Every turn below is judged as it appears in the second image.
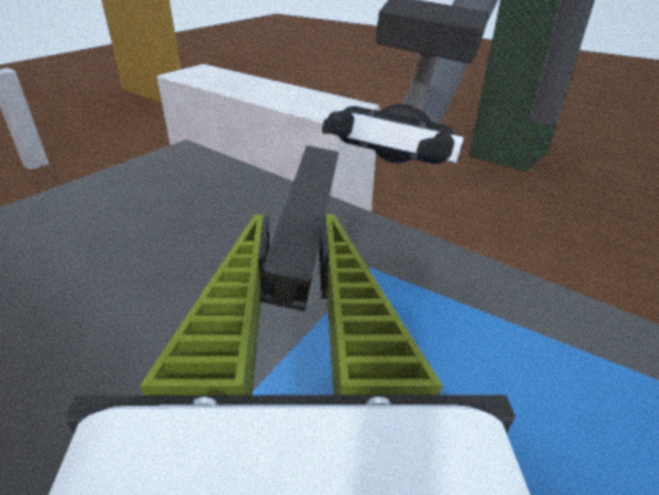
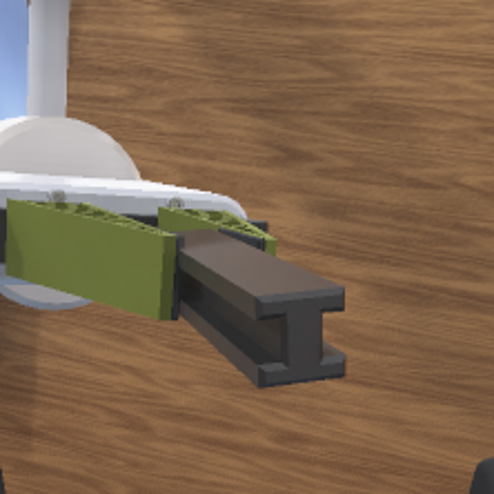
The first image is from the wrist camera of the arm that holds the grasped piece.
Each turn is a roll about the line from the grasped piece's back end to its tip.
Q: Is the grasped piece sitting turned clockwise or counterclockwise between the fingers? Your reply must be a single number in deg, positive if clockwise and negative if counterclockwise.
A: -8
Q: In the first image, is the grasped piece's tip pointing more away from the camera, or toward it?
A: Away
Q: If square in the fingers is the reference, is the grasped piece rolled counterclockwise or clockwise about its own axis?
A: Counterclockwise
